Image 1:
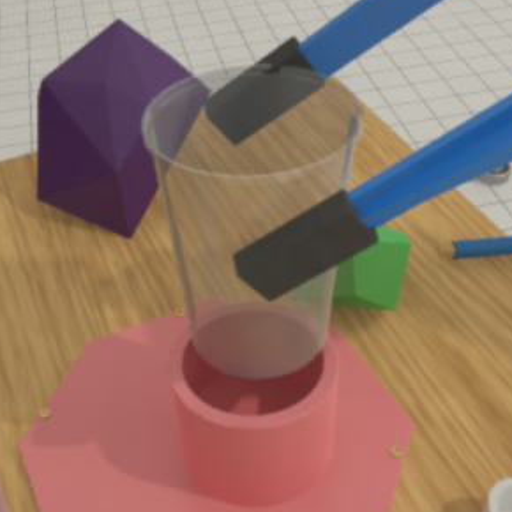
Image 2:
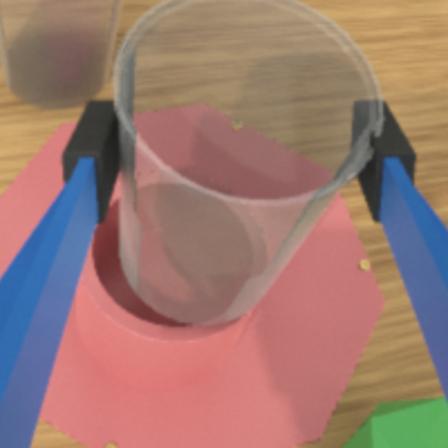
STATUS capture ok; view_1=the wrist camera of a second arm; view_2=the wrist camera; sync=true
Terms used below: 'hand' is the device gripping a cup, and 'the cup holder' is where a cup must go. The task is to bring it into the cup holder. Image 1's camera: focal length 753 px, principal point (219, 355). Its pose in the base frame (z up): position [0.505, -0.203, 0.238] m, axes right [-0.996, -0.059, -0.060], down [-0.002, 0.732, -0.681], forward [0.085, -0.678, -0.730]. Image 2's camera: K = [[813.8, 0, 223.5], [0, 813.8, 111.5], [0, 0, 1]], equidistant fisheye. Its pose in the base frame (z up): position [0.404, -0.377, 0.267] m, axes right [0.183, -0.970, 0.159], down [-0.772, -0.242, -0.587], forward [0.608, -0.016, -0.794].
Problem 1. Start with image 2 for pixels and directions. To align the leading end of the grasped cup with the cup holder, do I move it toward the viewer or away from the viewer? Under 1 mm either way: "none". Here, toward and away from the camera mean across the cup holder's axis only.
Away
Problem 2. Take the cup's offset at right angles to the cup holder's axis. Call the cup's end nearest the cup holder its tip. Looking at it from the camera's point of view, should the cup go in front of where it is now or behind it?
behind
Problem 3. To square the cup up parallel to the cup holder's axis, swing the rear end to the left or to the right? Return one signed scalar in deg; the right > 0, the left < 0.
-0.4
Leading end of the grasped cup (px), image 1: (258, 328)
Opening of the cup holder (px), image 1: (252, 359)
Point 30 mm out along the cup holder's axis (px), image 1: (249, 294)
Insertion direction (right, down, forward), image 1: [0.06, 0.68, 0.73]
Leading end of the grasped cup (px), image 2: (198, 251)
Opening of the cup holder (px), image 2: (173, 251)
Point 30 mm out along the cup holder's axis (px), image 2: (185, 201)
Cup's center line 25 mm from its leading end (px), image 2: (212, 209)
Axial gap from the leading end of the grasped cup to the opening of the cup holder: 8 mm
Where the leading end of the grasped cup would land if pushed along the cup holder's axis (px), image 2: (195, 263)
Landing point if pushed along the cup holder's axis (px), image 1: (259, 344)
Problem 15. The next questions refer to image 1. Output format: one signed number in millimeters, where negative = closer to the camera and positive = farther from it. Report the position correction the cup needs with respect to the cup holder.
-7
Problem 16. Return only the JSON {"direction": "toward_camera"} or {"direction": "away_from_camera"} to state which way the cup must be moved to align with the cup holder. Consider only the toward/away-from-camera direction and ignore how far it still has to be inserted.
{"direction": "toward_camera"}
